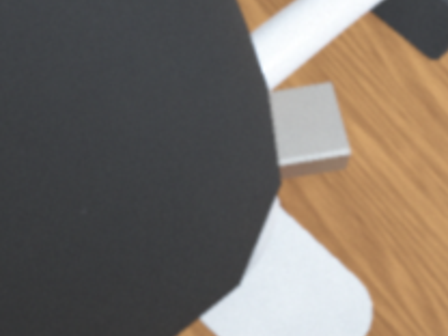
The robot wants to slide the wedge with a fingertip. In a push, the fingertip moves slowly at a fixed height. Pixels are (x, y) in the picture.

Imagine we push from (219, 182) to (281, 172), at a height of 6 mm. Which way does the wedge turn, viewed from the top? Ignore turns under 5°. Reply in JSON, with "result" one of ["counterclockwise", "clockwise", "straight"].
{"result": "counterclockwise"}
